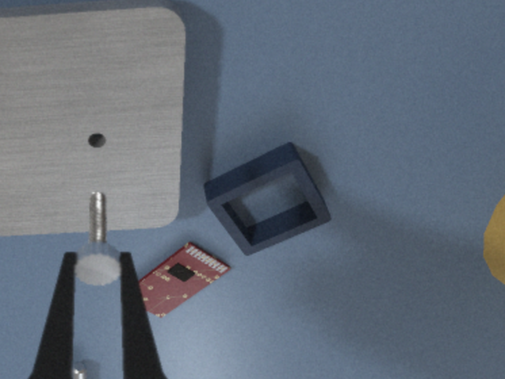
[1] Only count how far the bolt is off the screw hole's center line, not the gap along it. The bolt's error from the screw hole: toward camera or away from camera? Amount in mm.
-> Toward camera, 13.4 mm.
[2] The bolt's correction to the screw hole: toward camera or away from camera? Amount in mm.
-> Away from camera, 13.4 mm.
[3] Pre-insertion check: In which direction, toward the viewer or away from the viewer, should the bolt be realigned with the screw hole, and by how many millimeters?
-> Away from the viewer, 13.4 mm
